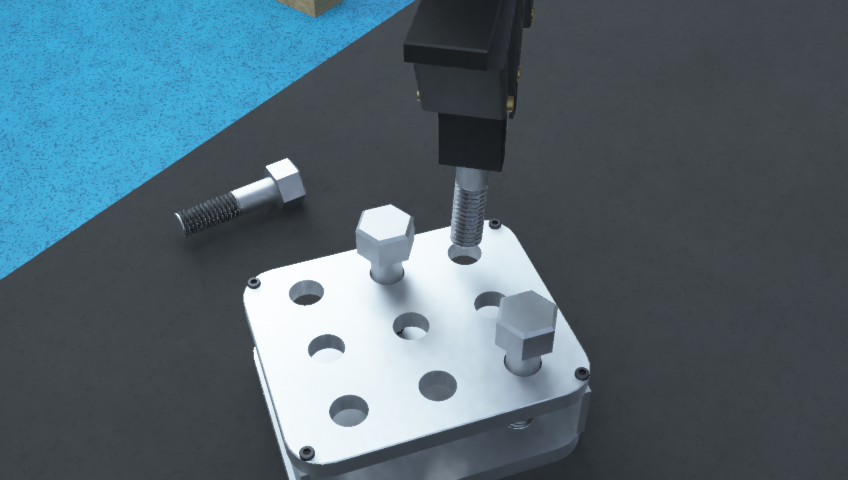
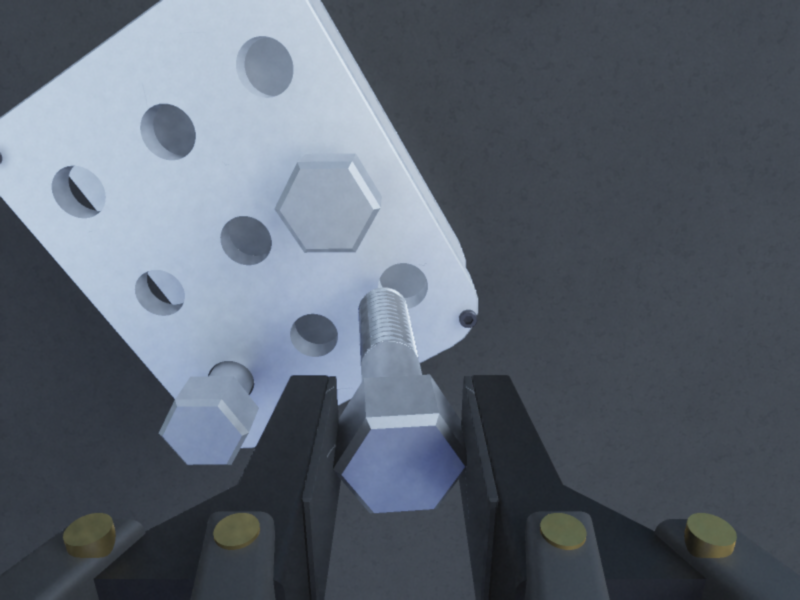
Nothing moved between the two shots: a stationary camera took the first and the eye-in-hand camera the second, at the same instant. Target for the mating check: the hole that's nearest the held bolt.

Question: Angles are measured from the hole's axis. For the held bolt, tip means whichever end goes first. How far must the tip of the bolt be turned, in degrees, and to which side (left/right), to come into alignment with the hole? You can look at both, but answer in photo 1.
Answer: 3 degrees, right
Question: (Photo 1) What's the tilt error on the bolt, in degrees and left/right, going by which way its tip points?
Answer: 3° left
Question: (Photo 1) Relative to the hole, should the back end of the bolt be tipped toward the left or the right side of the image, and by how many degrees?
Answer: Toward the left side, 3 degrees
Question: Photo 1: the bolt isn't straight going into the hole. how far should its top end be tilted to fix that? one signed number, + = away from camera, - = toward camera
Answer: -4°
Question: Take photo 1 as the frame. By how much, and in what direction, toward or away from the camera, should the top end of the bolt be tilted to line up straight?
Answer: 4° toward the camera
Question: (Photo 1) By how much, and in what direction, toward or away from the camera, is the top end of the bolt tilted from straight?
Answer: 4° away from the camera
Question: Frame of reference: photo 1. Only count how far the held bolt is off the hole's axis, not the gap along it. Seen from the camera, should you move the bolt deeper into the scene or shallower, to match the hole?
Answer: Deeper
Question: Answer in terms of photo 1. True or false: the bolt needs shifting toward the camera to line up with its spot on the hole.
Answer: False
